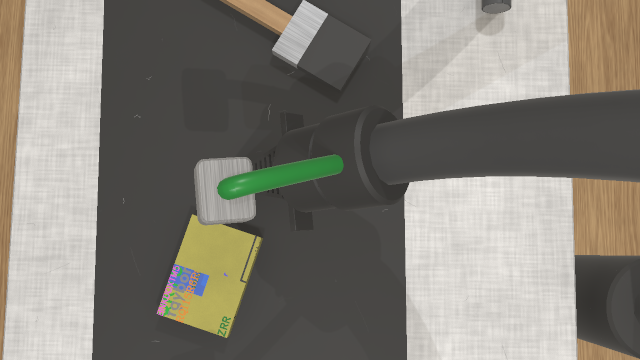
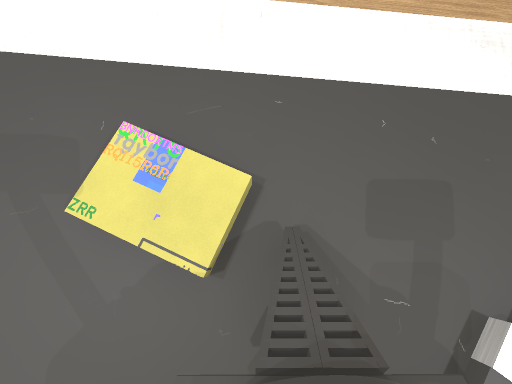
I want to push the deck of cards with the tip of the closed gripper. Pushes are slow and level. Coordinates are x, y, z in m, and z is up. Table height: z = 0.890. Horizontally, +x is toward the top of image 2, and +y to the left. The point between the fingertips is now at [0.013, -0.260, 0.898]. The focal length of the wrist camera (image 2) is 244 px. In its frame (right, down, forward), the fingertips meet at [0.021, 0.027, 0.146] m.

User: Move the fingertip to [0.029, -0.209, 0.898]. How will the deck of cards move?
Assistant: It slides along with almost no turn.

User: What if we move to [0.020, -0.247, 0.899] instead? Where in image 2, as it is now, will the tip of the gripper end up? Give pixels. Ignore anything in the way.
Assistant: [268, 224]
